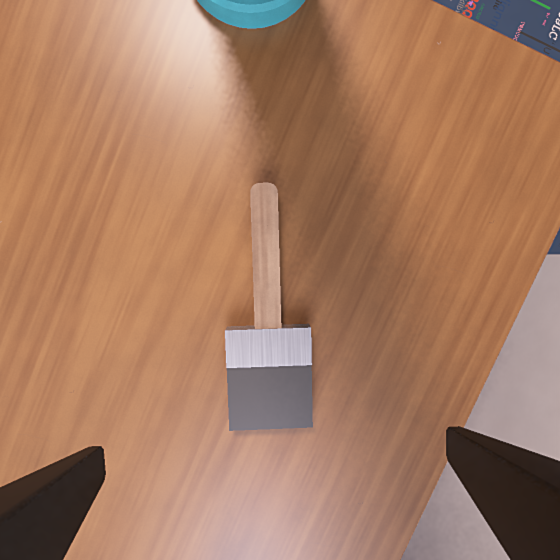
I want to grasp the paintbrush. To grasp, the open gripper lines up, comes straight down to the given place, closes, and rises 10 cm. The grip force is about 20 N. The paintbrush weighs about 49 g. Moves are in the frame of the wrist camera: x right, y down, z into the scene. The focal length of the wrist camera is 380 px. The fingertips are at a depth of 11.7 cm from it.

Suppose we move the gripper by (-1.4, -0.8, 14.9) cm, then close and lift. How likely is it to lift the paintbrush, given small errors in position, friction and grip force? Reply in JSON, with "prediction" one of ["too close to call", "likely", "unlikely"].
{"prediction": "likely"}

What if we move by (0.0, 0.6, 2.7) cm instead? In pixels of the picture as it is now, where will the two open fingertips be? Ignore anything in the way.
(138, 442) and (414, 427)

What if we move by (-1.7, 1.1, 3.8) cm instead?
(106, 444) and (365, 430)

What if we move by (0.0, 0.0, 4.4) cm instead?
(153, 411) and (400, 398)
